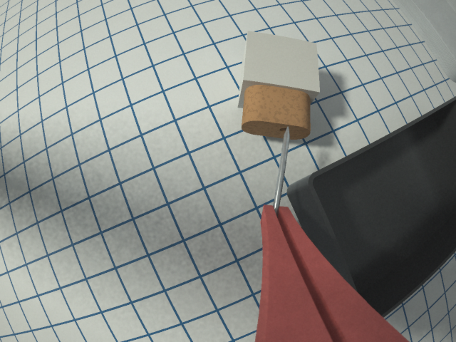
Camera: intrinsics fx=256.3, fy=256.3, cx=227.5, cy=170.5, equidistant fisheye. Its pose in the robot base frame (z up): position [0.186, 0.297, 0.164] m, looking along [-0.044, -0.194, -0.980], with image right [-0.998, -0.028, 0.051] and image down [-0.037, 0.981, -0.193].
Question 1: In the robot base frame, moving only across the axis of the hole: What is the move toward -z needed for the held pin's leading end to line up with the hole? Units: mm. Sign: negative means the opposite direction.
+11.5
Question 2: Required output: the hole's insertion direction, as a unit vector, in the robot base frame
[-0.07, -1.00, 0.00]
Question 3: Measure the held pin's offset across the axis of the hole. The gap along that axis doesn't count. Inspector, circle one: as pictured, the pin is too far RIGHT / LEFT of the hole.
Right
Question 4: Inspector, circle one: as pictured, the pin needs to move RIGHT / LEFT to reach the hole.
Left
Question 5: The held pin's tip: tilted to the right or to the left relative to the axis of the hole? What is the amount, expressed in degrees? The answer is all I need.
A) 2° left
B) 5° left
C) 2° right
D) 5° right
D
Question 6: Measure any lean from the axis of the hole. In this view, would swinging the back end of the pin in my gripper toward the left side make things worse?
Yes
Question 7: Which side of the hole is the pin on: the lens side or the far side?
the lens side
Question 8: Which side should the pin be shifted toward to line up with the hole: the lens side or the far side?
the far side
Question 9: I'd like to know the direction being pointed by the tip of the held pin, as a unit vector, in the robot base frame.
[-0.14, -0.98, 0.11]
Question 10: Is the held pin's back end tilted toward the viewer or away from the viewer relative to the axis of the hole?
away
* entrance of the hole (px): [284, 129]
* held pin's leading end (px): [287, 126]
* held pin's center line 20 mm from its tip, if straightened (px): [286, 162]
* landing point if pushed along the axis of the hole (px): [288, 122]
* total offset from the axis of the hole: 11.5 mm
